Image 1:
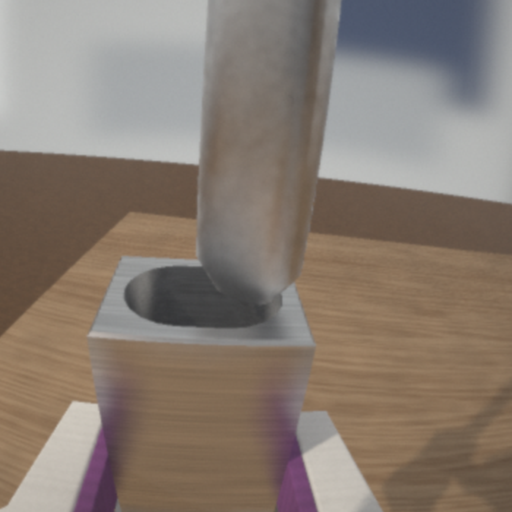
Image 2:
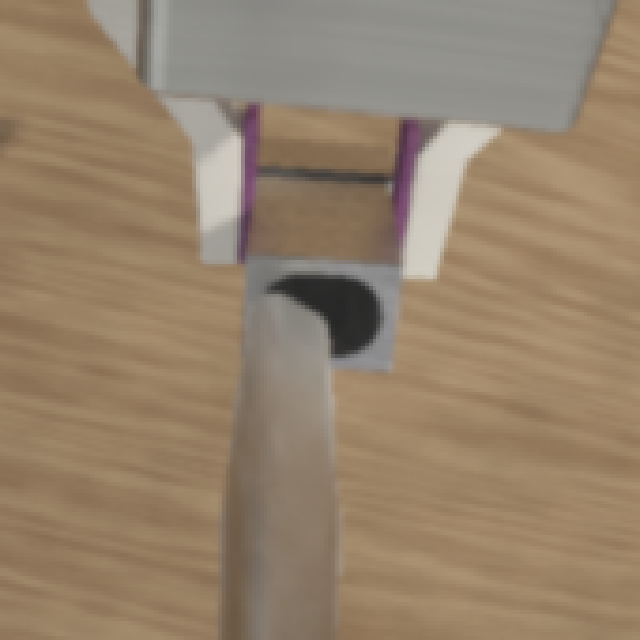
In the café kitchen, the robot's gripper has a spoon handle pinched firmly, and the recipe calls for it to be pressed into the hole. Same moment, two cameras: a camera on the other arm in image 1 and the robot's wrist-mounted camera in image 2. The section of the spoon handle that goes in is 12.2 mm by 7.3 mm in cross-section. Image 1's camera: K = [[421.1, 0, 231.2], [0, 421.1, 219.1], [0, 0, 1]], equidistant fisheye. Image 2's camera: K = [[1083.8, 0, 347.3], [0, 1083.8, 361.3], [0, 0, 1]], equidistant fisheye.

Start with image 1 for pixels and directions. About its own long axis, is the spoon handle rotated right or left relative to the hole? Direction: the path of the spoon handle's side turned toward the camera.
left

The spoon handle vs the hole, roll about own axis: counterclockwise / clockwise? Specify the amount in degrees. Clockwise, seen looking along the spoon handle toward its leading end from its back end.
clockwise, 28°

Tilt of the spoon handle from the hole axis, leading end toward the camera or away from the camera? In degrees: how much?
away, 6°

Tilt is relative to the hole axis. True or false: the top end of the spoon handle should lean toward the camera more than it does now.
False

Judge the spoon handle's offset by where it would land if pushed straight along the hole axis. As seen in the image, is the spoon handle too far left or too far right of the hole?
Too far right
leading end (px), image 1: [245, 288]
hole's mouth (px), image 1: [203, 293]
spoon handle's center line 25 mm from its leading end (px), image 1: [267, 63]
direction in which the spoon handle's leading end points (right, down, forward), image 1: [-0.07, 0.89, 0.45]
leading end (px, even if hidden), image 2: [288, 316]
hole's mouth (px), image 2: [320, 315]
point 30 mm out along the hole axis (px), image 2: [322, 420]
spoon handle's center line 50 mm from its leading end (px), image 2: [282, 475]
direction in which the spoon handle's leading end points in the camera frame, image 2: [-0.04, -0.37, 0.93]
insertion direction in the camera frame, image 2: [-0.03, -0.47, 0.88]
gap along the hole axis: 0.8 mm
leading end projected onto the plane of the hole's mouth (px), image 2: [288, 314]
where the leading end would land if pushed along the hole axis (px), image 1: [244, 294]

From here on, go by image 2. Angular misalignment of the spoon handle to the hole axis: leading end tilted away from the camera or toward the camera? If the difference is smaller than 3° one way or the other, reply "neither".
away

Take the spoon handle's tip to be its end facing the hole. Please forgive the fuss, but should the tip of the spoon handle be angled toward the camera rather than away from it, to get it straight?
Yes
